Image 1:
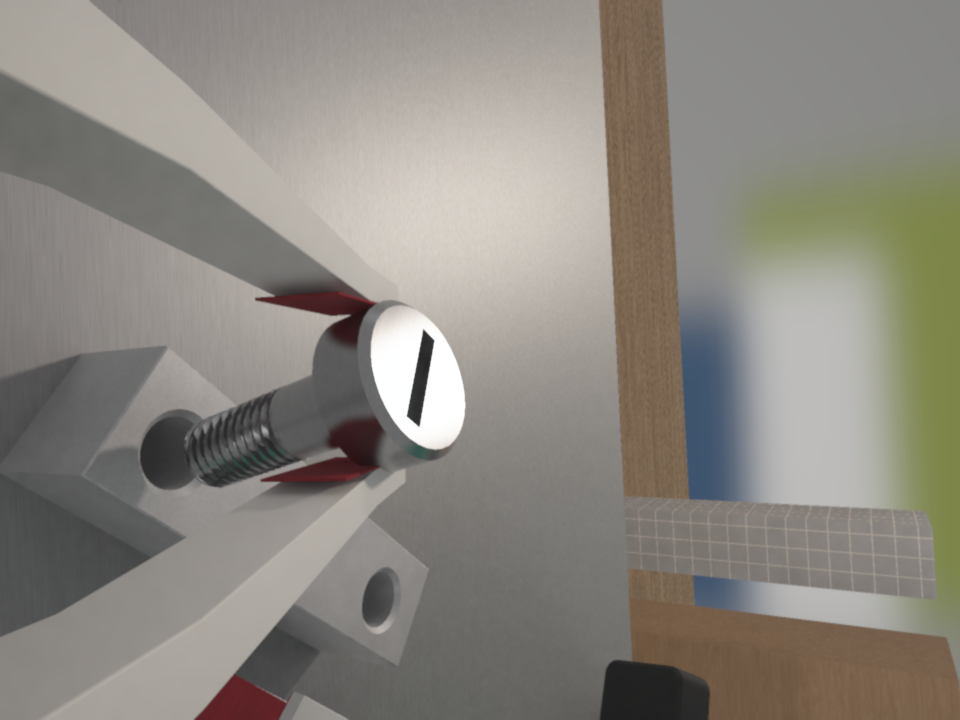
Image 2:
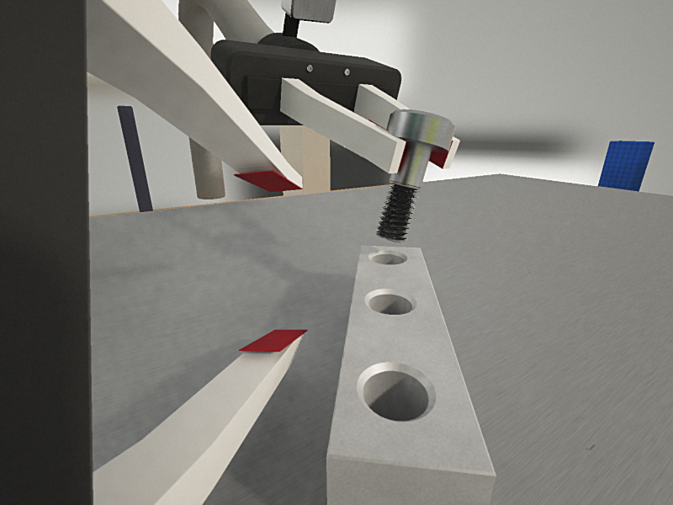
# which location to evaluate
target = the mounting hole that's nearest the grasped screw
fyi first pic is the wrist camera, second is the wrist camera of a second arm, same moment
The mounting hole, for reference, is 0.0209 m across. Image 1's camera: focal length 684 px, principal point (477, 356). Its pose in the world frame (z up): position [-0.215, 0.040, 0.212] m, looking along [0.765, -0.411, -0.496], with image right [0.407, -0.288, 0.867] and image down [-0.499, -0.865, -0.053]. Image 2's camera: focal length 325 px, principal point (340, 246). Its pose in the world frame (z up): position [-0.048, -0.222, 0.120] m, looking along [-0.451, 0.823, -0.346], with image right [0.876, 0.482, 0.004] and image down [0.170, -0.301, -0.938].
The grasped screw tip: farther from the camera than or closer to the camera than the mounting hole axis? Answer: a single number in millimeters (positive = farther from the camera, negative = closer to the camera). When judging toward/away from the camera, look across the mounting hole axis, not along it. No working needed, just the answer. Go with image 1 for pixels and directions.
1.4

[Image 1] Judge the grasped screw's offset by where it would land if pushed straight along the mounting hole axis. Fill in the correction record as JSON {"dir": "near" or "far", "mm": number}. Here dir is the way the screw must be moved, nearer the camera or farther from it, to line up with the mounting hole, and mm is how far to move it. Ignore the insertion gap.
{"dir": "near", "mm": 1.4}

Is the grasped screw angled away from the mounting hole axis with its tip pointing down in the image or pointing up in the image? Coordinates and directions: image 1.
down

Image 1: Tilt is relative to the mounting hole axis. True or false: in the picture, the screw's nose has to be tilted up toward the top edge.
True

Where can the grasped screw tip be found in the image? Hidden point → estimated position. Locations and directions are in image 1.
(213, 453)

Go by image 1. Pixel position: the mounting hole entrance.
(178, 453)

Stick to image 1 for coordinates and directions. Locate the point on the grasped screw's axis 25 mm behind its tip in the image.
(276, 429)

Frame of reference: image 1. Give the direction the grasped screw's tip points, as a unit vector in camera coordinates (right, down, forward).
[-0.83, 0.31, 0.47]

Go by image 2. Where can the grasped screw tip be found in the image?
(390, 238)

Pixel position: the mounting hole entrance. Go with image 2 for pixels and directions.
(387, 257)

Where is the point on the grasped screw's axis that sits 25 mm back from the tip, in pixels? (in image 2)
(401, 199)

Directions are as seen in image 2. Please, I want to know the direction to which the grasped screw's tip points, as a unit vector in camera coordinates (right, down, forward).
[-0.23, 0.95, 0.22]

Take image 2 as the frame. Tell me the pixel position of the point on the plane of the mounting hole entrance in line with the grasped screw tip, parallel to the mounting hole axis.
(389, 257)

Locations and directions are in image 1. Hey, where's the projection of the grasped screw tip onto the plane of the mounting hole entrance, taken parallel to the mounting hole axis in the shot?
(182, 452)
